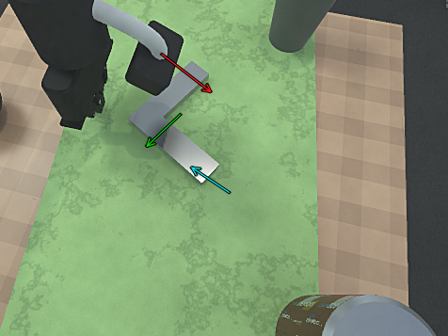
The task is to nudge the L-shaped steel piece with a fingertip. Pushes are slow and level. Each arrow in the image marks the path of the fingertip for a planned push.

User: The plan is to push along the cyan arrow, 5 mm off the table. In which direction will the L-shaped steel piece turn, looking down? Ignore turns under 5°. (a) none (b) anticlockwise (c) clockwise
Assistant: c

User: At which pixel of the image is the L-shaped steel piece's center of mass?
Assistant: (174, 119)

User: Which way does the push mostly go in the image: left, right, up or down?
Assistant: left
